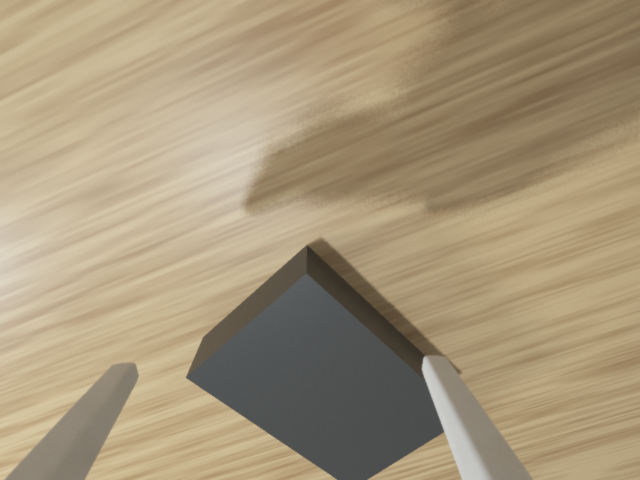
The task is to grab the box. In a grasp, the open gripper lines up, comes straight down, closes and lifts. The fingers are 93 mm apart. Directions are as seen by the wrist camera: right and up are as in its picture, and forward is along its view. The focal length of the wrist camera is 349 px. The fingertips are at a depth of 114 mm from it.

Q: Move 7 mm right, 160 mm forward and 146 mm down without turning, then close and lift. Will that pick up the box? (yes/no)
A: no

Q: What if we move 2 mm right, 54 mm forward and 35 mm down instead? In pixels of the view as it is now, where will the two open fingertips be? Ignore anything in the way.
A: (200, 401) and (393, 395)

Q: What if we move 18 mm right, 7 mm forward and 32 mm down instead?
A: (199, 455) and (467, 447)
